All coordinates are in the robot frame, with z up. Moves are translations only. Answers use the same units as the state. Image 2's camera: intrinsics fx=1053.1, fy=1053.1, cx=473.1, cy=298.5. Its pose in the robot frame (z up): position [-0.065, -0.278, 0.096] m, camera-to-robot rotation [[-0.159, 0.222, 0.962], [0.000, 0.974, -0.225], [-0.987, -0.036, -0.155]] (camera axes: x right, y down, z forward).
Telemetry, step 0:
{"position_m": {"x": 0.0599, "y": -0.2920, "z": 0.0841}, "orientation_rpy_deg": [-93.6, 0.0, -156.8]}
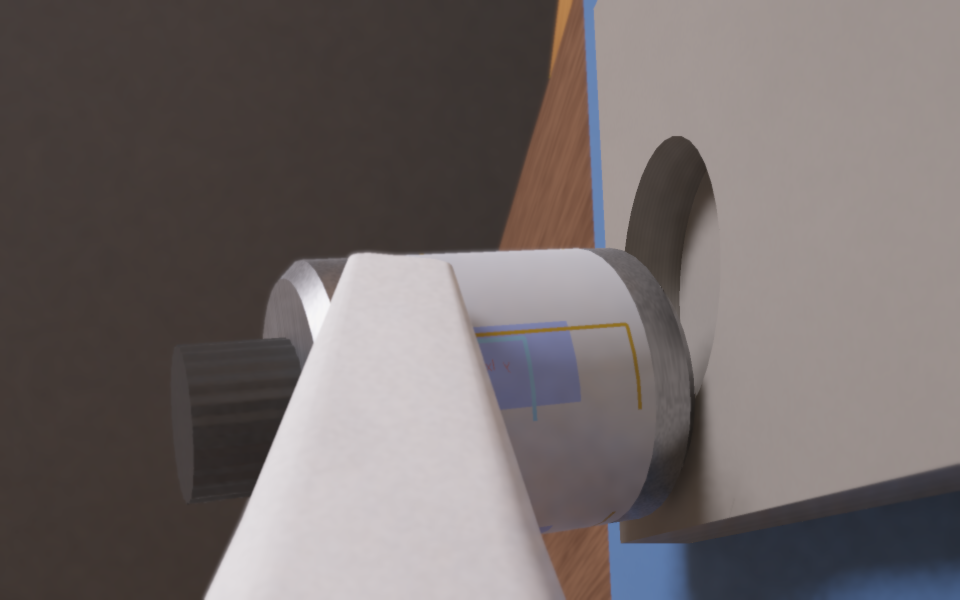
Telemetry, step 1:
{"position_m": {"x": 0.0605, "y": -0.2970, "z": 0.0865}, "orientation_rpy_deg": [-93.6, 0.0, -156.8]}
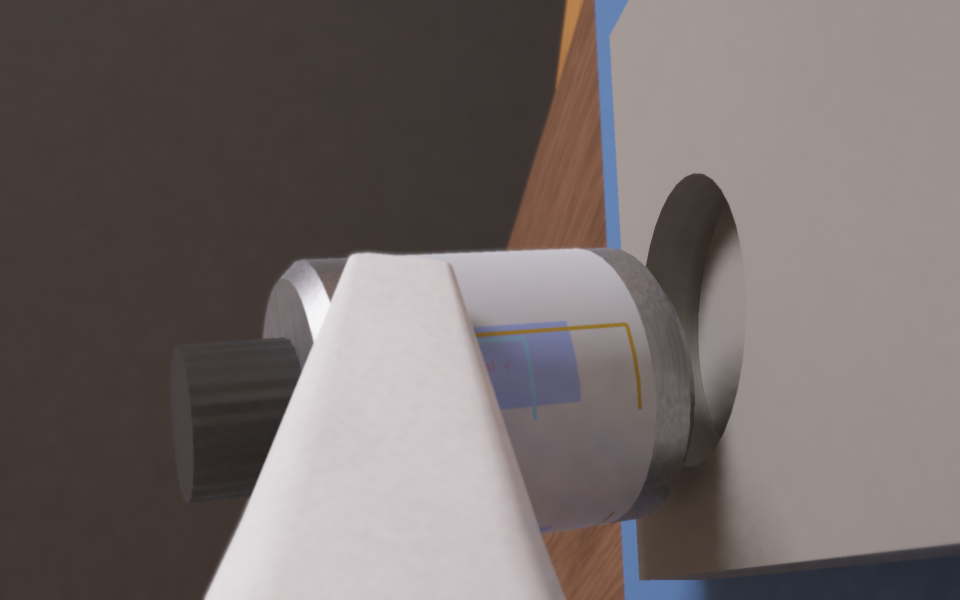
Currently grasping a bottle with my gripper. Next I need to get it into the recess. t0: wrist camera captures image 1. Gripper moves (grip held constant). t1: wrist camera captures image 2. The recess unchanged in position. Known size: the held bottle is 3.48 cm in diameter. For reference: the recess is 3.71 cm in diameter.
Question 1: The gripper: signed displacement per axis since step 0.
{"x": 0.0006, "y": -0.0050, "z": 0.0024}

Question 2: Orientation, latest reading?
[-93.6, 0.0, -156.8]

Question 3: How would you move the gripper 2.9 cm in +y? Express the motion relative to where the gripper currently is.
{"x": 0.0000, "y": 0.0290, "z": 0.0000}
